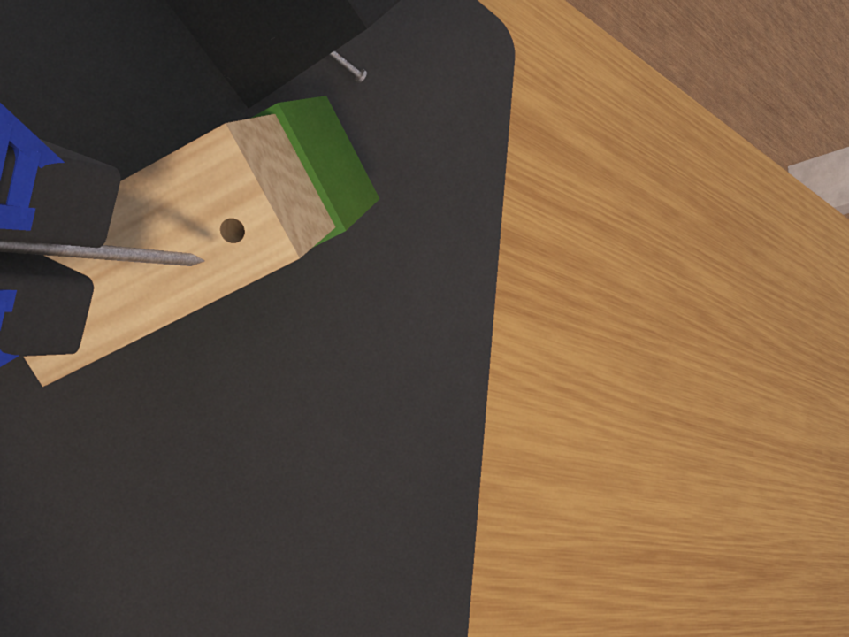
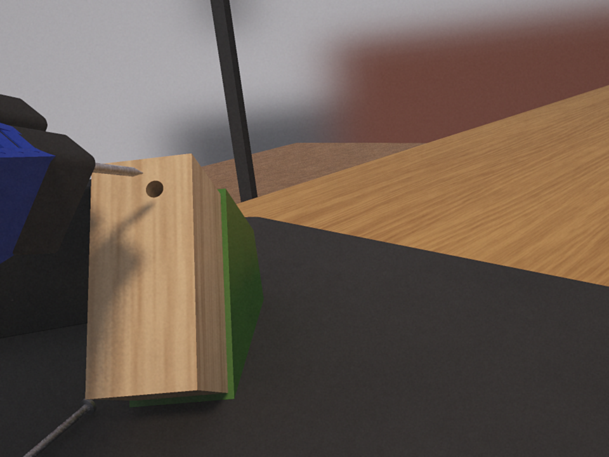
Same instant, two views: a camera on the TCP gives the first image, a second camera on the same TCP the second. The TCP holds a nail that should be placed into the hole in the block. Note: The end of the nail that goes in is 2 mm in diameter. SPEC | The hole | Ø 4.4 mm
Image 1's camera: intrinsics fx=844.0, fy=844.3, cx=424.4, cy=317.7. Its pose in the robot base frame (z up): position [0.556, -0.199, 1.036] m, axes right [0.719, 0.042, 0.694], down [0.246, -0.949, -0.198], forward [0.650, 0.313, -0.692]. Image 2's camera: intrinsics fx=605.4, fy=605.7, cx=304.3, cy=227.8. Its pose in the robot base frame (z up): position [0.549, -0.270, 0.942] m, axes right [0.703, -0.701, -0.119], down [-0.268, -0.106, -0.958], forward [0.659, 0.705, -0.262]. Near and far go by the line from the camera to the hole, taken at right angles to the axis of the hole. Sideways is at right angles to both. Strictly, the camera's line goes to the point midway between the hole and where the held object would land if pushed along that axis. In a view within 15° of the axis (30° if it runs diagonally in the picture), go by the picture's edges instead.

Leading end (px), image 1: [204, 260]
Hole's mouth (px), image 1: [232, 230]
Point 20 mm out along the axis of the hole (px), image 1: [188, 255]
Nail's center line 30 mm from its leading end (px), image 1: [35, 246]
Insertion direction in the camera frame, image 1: [0.11, -0.28, 0.95]
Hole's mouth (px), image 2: [154, 189]
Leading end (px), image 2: [142, 173]
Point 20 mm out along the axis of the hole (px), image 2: [121, 156]
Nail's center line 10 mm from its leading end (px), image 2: [108, 169]
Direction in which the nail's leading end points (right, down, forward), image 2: [0.47, 0.00, 0.88]
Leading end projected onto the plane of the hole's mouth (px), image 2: [162, 193]
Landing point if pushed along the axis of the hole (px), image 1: [231, 244]
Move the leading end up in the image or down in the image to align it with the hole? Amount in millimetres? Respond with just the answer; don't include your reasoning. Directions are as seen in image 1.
Up, 2 mm
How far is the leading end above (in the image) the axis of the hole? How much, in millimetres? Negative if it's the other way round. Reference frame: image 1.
-2
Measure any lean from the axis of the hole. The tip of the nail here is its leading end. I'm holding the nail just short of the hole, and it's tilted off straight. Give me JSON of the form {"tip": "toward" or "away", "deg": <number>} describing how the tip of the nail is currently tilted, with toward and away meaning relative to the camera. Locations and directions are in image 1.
{"tip": "toward", "deg": 13}
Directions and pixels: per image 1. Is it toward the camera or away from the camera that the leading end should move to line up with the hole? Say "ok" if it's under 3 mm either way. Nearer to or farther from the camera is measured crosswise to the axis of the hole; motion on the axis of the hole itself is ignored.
ok
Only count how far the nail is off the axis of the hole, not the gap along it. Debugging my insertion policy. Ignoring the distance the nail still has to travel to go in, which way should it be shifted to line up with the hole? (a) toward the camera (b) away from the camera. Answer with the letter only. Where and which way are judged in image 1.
a
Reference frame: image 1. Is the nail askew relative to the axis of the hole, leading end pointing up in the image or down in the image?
Down
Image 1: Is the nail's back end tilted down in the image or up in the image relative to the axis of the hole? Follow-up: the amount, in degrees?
Up, 24°
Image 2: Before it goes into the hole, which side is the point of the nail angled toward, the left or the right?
It's angled toward the right.
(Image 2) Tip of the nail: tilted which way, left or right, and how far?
22° to the right
